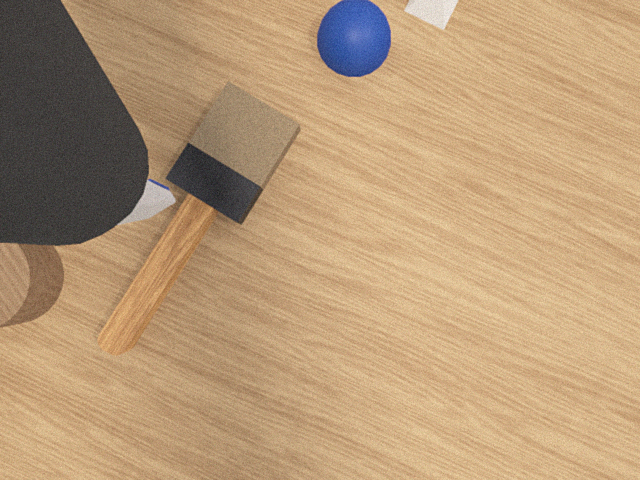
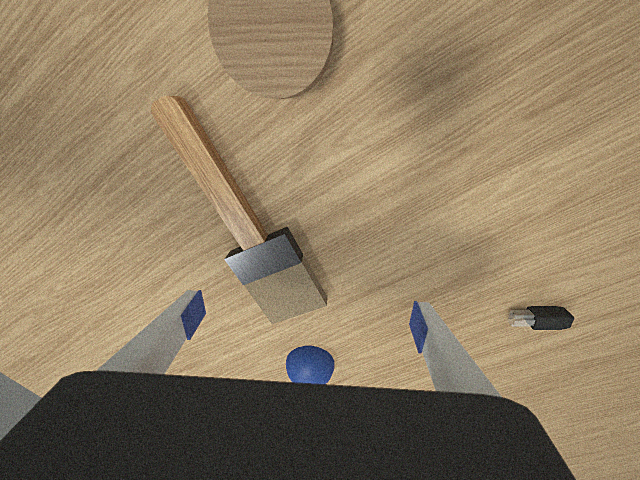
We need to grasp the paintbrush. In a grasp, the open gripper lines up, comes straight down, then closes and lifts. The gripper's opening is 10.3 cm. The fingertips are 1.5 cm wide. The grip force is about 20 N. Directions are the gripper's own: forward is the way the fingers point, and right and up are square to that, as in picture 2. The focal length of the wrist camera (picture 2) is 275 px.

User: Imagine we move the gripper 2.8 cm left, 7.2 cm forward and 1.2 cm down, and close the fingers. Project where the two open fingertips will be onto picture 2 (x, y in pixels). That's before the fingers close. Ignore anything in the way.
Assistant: [210, 249] and [346, 256]

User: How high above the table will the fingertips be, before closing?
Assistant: 0.7 cm

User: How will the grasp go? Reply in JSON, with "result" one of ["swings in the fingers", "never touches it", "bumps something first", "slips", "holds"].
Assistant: {"result": "holds"}

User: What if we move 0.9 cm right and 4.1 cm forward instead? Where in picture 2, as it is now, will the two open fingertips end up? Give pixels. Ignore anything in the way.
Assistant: [245, 259] and [409, 267]

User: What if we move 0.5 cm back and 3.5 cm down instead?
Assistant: [211, 358] and [402, 370]

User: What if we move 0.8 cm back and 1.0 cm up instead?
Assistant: [193, 296] and [419, 307]

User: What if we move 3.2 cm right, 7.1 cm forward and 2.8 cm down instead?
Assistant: [289, 271] and [424, 277]
